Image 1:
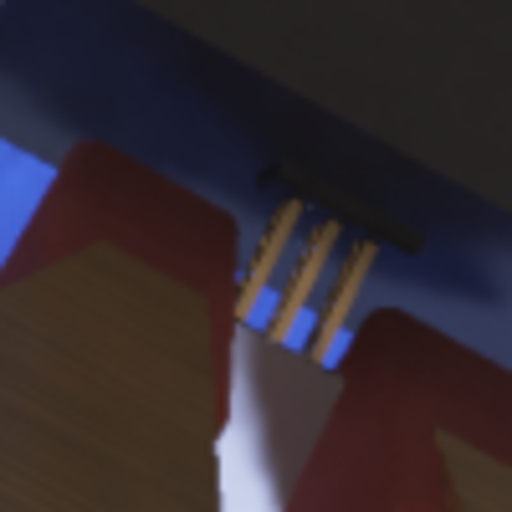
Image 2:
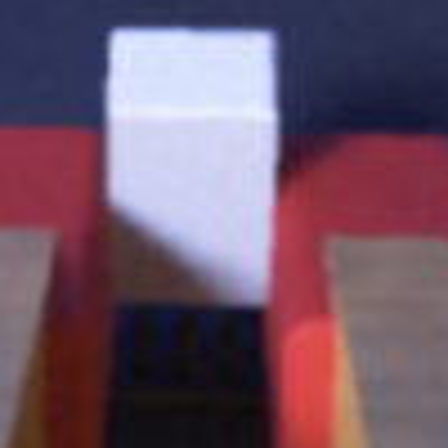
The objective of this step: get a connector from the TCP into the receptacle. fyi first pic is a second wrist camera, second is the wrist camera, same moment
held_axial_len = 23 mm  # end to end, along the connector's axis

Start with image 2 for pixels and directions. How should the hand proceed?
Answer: It's lined up and straight, so slide it straight in.
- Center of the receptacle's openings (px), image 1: (331, 223)
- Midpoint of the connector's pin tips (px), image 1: (328, 224)
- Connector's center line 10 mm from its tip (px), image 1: (251, 378)
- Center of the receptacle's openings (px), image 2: (185, 350)
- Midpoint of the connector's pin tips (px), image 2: (188, 348)
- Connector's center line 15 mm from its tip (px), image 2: (191, 177)
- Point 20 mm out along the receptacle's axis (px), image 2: (187, 116)
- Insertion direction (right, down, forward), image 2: [0.01, 0.79, 0.61]
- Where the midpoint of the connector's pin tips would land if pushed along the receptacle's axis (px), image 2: (188, 350)
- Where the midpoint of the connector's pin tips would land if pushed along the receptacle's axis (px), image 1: (329, 222)
